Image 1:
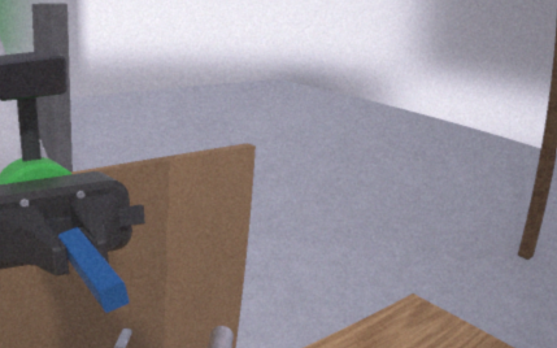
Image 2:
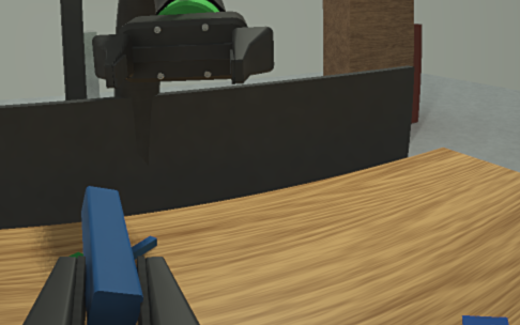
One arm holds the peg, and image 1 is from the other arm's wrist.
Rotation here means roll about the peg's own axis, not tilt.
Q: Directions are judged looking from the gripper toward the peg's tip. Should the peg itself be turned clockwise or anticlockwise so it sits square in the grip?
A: Anticlockwise

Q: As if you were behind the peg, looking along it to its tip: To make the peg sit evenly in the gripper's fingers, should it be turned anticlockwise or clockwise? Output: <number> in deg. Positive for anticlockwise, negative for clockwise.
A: 11
